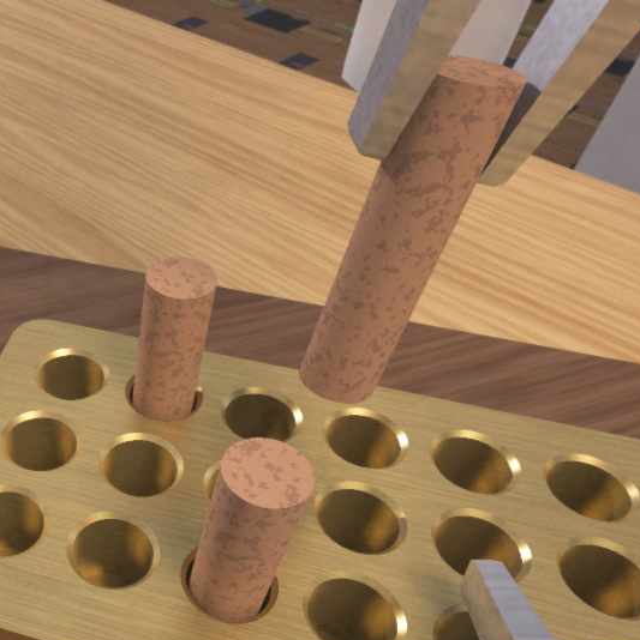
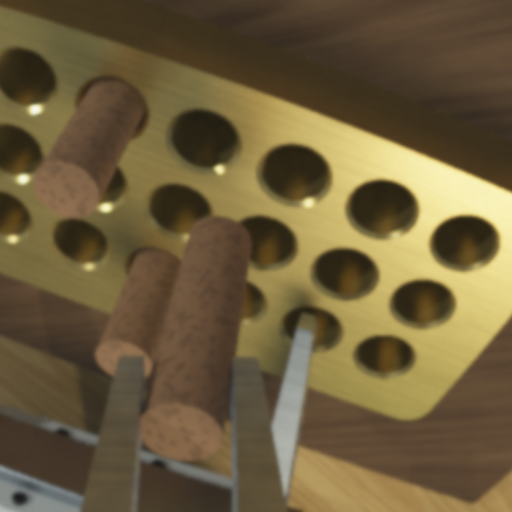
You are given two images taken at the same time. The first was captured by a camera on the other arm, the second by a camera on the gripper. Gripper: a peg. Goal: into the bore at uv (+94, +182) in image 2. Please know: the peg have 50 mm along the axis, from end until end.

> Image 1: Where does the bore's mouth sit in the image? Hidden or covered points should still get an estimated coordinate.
[140, 464]
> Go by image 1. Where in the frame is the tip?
[335, 380]
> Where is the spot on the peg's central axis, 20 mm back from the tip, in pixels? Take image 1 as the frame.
[380, 279]
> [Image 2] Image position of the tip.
[219, 243]
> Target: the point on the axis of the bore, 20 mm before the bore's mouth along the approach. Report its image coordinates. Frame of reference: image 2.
[65, 237]
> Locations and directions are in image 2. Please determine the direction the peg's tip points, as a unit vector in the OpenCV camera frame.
[0.25, -0.58, 0.78]
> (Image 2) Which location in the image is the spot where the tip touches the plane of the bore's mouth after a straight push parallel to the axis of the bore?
[235, 185]
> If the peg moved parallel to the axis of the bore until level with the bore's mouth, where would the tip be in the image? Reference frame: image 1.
[306, 453]
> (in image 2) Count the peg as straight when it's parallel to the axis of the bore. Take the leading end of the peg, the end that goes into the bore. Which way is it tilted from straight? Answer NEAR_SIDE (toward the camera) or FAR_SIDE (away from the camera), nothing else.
FAR_SIDE
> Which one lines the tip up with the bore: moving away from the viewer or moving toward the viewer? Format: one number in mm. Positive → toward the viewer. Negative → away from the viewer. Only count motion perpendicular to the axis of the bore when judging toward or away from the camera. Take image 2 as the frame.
-14.5
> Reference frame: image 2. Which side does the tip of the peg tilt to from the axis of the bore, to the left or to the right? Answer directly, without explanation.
left
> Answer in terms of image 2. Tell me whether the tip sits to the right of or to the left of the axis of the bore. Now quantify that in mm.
29.5 mm right
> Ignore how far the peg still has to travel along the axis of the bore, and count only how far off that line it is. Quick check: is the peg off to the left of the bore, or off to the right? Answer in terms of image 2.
It's off to the right.
